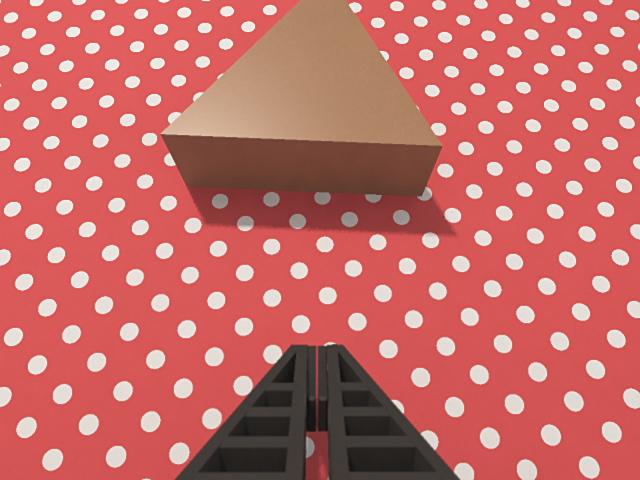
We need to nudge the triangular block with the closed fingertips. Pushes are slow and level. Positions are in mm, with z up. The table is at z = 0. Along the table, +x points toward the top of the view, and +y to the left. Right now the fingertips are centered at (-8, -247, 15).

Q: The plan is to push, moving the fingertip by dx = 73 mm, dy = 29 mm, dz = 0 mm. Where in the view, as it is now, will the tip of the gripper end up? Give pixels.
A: (208, 77)

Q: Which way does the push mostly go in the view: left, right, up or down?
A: up

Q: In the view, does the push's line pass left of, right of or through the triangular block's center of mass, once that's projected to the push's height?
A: Left of it

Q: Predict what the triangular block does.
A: It slides, and turns clockwise by about 40° (seen from above).
